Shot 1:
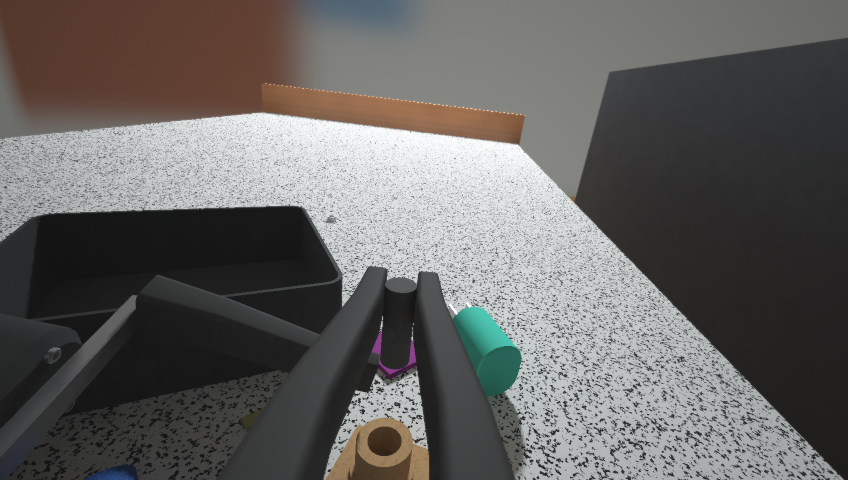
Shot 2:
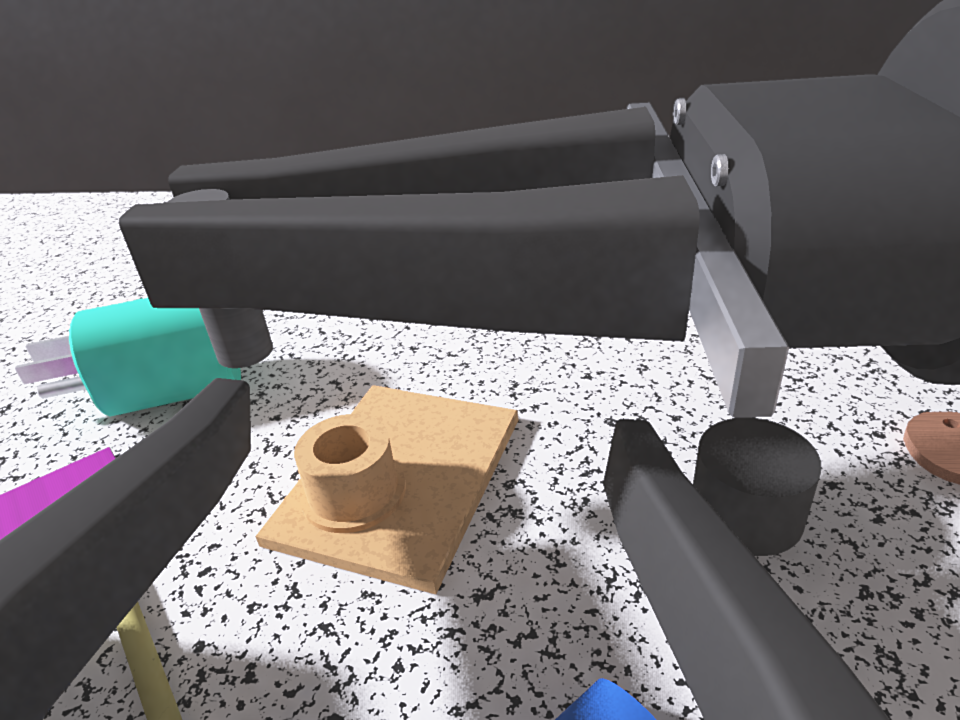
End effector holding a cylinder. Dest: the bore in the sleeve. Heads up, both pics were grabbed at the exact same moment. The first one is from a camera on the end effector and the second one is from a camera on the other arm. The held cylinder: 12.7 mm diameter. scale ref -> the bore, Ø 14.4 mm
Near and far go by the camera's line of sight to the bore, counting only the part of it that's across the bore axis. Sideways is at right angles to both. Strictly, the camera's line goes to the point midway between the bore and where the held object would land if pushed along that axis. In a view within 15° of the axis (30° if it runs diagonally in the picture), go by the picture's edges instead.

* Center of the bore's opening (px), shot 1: [384, 440]
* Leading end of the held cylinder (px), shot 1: [394, 359]
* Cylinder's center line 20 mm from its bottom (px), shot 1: [398, 320]
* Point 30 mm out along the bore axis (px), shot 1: [389, 385]
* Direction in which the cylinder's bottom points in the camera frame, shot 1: [-0.10, 0.92, 0.38]
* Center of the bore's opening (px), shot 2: [341, 444]
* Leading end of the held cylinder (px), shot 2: [245, 352]
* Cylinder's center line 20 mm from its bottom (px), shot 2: [220, 275]
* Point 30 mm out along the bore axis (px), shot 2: [316, 345]
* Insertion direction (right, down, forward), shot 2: [0.07, 0.82, 0.57]
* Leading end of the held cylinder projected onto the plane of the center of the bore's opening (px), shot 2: [275, 443]
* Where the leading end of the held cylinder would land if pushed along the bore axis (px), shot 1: [390, 408]

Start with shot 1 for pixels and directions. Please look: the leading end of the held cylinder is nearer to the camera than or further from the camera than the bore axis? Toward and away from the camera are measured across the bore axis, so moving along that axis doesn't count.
Further

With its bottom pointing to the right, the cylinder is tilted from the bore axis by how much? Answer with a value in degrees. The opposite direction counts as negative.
0
